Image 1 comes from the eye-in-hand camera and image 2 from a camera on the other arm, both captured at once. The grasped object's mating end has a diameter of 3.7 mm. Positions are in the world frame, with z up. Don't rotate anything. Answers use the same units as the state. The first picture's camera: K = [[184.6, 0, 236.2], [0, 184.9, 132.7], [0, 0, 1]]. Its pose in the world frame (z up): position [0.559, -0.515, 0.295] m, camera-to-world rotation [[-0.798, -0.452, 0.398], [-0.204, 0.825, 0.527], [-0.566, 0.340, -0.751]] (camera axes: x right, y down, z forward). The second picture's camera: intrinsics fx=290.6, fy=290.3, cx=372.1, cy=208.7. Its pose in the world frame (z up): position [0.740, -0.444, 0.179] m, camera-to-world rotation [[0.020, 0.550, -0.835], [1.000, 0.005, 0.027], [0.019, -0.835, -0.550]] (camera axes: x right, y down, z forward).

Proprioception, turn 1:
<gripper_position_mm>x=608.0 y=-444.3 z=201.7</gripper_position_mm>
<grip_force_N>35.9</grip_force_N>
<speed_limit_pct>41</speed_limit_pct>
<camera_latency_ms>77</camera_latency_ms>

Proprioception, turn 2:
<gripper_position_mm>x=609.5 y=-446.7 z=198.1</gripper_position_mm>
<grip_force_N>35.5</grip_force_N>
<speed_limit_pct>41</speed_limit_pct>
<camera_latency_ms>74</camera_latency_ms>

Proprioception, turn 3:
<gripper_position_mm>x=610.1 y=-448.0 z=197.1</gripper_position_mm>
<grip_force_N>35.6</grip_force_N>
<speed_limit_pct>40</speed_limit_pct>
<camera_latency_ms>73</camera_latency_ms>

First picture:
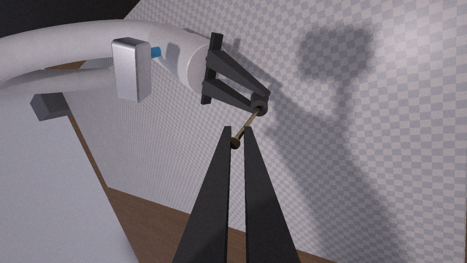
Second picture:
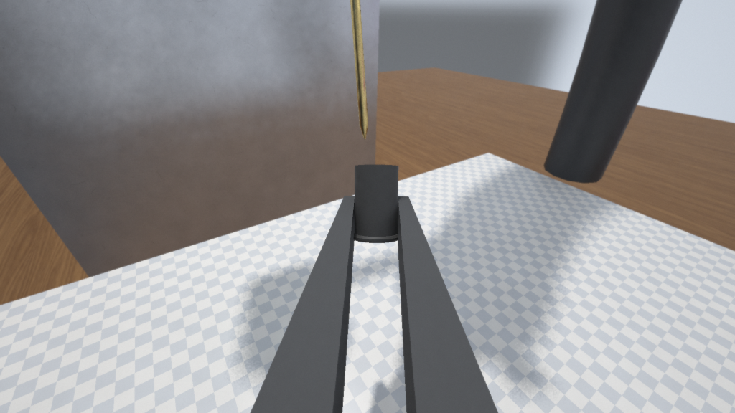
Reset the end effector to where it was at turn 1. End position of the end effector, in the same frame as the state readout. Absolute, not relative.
x=608.0 y=-444.3 z=201.7
